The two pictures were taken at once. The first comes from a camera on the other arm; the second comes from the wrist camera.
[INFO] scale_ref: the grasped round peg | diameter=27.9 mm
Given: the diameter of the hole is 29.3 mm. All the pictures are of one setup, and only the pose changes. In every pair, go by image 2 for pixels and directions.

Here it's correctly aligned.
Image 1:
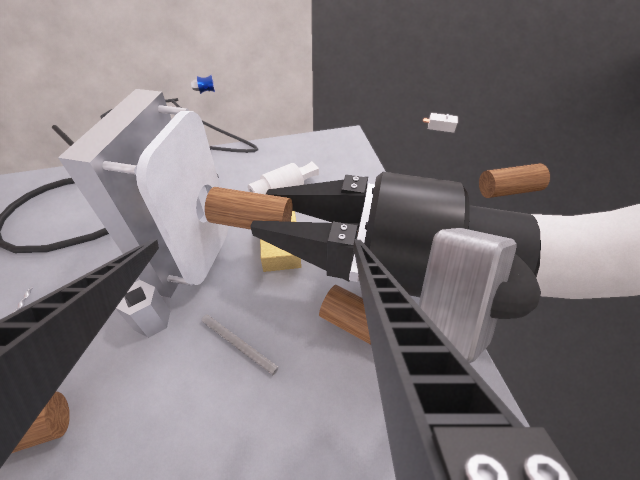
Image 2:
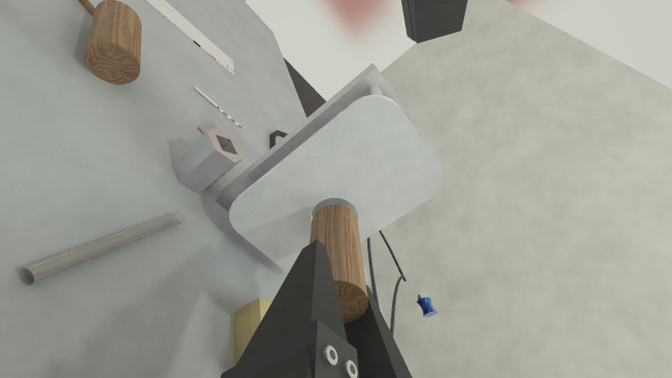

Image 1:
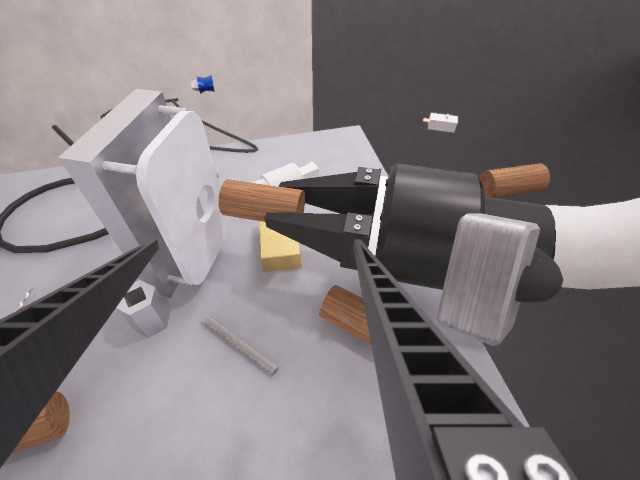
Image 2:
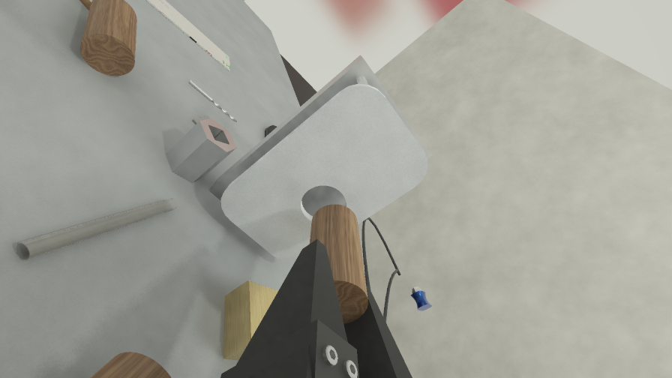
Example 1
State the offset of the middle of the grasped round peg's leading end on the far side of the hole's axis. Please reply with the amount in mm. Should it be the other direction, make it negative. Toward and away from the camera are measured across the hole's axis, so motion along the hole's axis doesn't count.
4
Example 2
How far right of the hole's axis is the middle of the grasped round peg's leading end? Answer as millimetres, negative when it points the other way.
7
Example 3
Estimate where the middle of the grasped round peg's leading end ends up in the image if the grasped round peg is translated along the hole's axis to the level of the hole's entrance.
[334, 210]

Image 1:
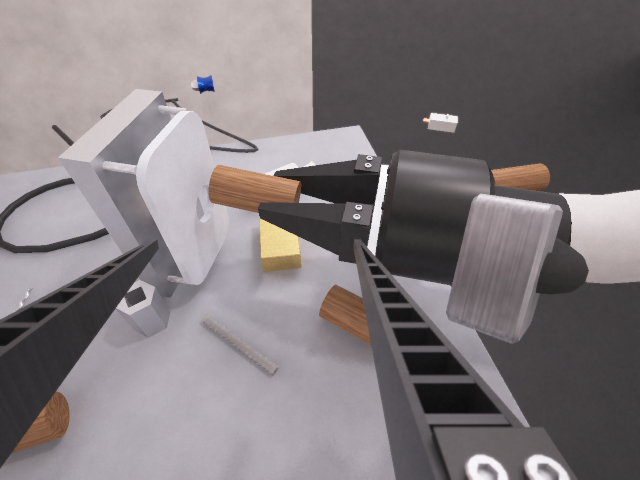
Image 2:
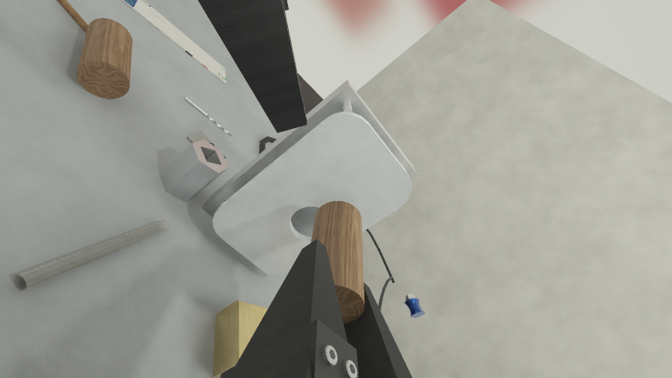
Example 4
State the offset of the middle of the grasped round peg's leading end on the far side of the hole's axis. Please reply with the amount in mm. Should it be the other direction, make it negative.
-15
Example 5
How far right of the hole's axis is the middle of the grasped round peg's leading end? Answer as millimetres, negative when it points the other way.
16
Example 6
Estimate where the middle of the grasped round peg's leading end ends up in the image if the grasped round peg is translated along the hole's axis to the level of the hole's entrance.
[337, 207]
